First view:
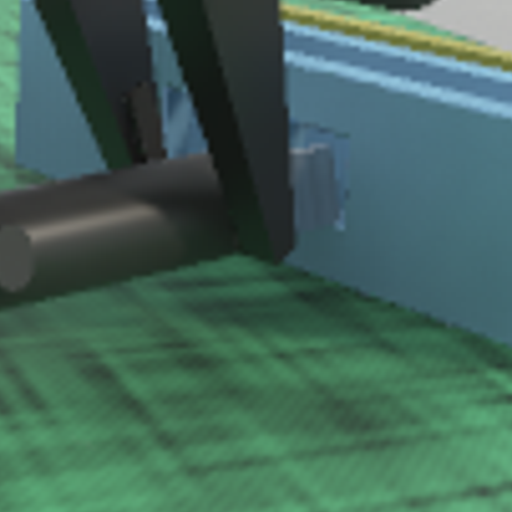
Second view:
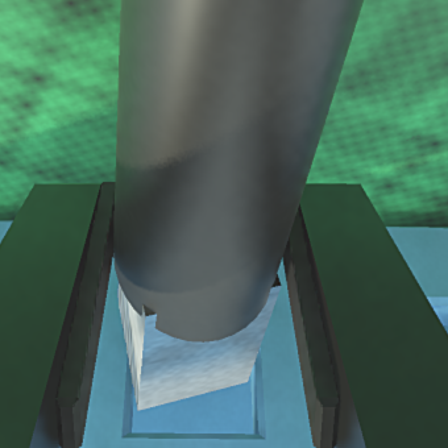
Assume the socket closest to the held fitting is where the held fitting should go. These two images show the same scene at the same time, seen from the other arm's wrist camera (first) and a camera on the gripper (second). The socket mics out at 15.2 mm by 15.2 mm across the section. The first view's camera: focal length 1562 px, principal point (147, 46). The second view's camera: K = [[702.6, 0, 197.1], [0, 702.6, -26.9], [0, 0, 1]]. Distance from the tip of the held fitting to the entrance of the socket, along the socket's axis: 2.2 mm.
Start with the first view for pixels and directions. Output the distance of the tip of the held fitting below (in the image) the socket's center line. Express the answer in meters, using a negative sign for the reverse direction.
0.0022
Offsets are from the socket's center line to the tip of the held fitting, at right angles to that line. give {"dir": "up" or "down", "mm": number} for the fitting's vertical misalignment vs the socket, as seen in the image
{"dir": "down", "mm": 2.2}
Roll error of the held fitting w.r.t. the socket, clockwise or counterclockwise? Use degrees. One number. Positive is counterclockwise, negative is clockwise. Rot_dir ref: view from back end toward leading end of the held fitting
15
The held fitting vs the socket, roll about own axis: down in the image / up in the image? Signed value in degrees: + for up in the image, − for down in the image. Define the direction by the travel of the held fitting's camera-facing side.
15
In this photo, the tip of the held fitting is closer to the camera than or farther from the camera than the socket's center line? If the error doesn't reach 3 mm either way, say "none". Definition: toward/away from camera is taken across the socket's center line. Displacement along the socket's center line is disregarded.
none
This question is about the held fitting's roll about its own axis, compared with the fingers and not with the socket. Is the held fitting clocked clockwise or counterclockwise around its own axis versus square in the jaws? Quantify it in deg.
counterclockwise, 15°
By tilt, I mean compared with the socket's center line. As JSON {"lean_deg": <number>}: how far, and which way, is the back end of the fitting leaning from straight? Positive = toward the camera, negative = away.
{"lean_deg": -3}
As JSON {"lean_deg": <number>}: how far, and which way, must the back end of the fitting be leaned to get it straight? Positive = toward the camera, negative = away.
{"lean_deg": 3}
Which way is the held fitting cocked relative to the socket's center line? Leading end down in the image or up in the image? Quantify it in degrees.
down, 1°
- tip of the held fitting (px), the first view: (310, 184)
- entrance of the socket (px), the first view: (310, 171)
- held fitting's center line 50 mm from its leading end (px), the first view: (90, 231)
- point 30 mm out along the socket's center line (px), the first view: (194, 199)
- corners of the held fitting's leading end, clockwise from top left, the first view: (281, 149), (332, 147), (340, 220), (289, 219)
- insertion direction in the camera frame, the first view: [0.72, -0.10, 0.69]
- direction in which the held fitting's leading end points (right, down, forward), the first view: [0.76, -0.09, 0.65]
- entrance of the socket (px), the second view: (194, 361)
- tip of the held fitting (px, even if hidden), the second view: (179, 340)
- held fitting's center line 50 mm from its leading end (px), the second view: (224, 74)
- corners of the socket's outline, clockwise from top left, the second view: (137, 299), (251, 300), (259, 431), (128, 430)
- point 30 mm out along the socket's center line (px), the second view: (202, 238)
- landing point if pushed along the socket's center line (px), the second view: (179, 347)
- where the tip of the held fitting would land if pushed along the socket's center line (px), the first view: (318, 182)
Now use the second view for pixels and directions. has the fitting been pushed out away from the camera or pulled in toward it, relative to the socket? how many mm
pushed out away from the camera, 1.6 mm
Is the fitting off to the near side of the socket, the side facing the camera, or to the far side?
far
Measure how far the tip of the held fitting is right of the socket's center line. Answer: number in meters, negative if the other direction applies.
-0.0019
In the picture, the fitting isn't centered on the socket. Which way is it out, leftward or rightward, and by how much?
Leftward, 1.9 mm
